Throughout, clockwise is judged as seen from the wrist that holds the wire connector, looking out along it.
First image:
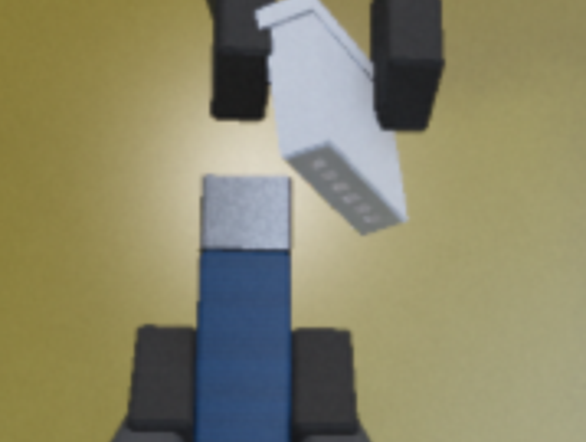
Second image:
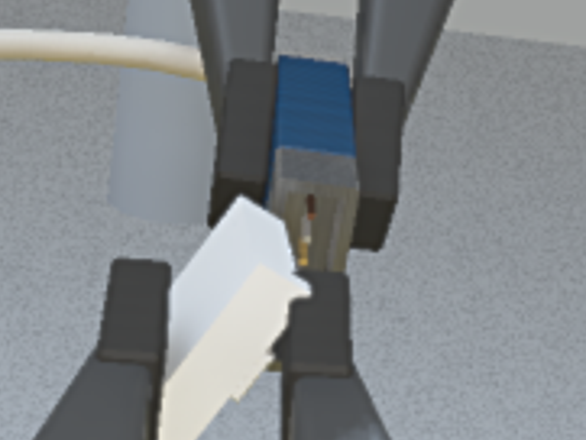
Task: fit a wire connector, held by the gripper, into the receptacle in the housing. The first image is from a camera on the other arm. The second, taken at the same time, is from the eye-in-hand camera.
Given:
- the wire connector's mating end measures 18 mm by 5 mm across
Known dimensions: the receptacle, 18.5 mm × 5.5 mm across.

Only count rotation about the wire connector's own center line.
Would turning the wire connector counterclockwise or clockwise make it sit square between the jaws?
counterclockwise
